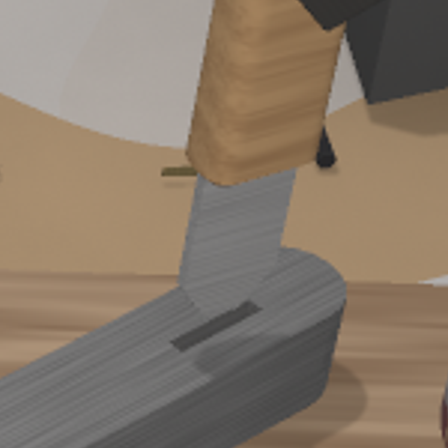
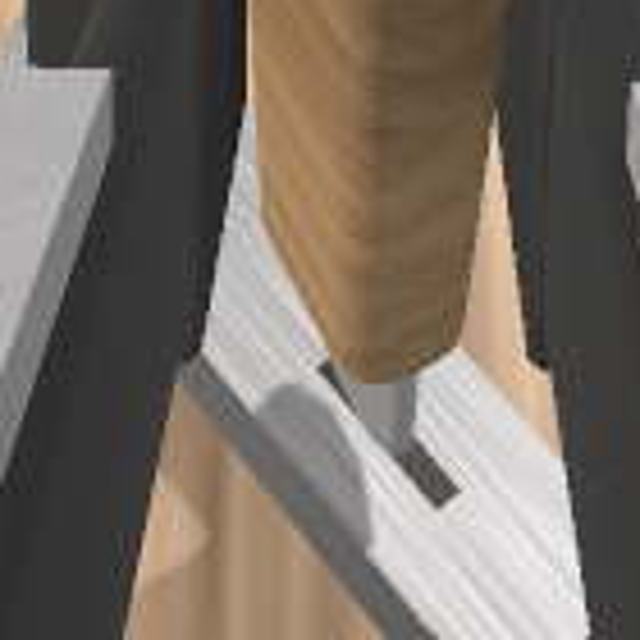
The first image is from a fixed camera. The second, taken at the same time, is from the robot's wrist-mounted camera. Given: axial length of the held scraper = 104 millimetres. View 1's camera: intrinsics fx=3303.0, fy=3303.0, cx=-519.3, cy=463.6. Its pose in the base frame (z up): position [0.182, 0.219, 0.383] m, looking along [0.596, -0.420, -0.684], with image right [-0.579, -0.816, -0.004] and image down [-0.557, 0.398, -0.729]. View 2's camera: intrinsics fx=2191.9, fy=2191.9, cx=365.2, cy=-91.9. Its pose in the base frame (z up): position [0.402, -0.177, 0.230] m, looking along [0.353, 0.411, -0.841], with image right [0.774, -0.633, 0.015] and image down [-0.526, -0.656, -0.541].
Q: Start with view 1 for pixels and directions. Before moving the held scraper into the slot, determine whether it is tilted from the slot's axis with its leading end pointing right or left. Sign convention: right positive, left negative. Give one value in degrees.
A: 0

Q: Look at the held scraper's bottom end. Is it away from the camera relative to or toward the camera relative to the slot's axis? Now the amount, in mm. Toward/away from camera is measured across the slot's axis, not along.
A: 3.2 mm toward

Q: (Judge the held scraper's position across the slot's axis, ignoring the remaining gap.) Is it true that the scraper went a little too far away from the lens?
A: No

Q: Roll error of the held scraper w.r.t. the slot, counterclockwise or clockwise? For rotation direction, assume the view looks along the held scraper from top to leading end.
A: clockwise

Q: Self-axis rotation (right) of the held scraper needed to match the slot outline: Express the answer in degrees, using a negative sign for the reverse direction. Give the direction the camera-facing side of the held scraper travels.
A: 12

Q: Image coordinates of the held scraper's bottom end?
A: (219, 310)

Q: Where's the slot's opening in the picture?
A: (215, 325)

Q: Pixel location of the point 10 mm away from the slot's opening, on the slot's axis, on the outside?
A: (224, 279)

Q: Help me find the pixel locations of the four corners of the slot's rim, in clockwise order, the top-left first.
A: (168, 342), (249, 299), (262, 309), (181, 352)

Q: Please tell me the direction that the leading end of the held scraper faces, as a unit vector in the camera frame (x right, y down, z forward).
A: [0.00, 0.73, 0.68]

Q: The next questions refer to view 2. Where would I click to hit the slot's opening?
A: (387, 428)

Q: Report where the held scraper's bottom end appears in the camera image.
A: (356, 400)

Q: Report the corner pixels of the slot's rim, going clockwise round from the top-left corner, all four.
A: (315, 367), (340, 348), (461, 490), (436, 511)

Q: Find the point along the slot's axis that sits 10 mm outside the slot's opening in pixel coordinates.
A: (390, 392)

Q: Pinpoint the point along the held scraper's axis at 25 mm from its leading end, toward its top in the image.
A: (359, 301)

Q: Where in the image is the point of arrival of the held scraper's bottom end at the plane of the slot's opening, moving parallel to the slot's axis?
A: (355, 422)

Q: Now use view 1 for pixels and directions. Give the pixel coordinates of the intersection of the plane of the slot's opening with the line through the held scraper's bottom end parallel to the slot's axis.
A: (213, 337)

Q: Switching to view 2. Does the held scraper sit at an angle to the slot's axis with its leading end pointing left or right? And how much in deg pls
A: 0 degrees

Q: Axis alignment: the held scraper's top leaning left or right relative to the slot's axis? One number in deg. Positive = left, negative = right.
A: 0
